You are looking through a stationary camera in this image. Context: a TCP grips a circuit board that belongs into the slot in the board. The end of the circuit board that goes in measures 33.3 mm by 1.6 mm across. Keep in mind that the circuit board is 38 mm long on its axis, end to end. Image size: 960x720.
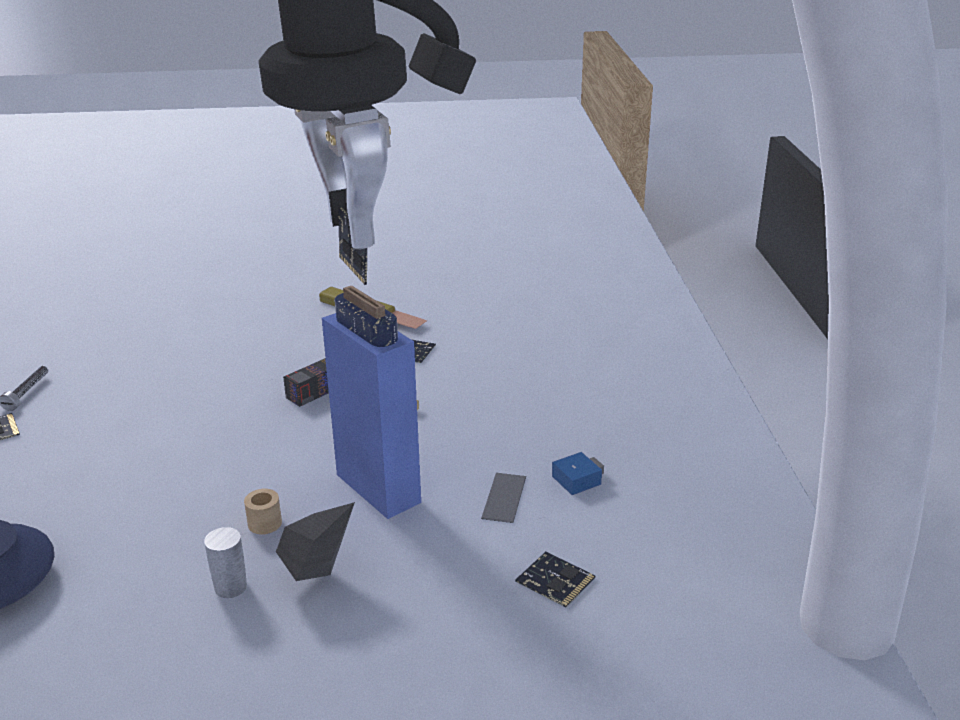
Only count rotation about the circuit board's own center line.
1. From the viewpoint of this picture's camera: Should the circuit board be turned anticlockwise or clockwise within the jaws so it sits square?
Clockwise
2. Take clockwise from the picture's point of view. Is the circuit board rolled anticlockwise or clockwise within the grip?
Anticlockwise
